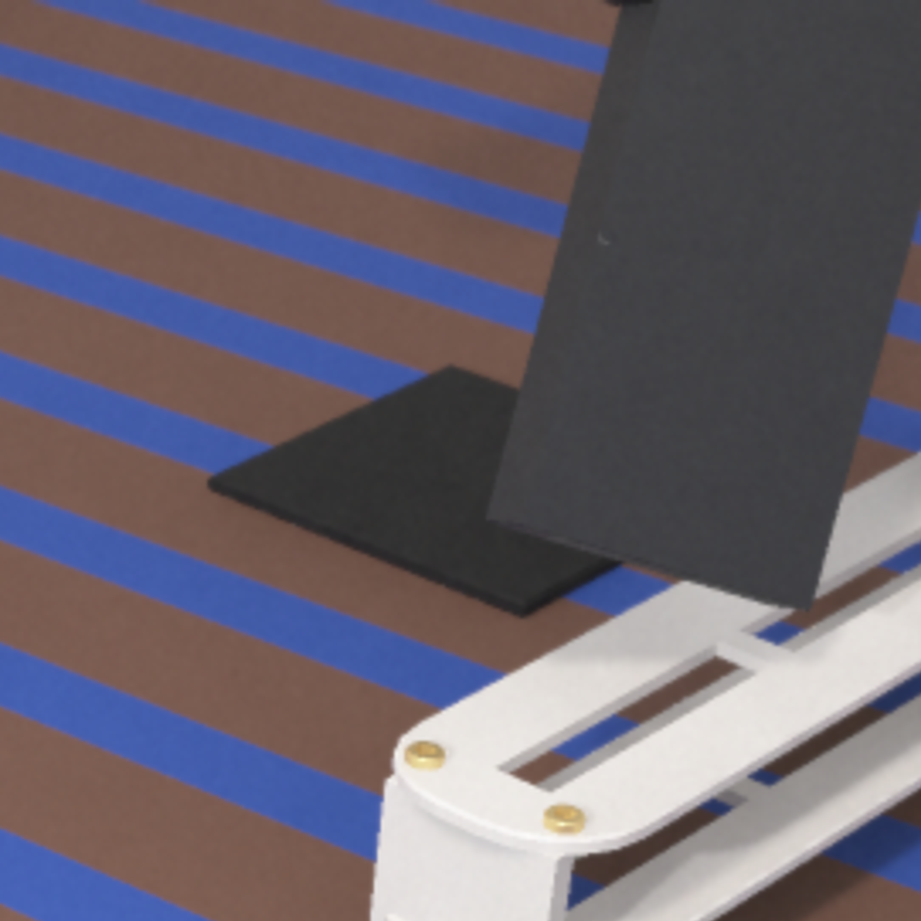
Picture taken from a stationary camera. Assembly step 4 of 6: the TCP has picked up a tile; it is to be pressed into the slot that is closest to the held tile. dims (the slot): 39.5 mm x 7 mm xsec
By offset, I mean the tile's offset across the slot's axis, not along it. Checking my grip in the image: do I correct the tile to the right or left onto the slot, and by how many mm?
Right, 0.9 mm
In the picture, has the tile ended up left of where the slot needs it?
Yes
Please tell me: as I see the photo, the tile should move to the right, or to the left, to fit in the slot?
To the right
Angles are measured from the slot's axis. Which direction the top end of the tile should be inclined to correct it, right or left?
It should be inclined to the left.
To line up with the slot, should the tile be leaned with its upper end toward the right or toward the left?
Its upper end should be leaned toward the left.
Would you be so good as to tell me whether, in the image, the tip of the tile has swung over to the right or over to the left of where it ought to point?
It has swung 6° over to the left.
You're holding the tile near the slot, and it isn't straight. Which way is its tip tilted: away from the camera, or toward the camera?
toward
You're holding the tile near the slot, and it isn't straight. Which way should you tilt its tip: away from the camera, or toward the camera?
away
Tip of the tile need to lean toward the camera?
No
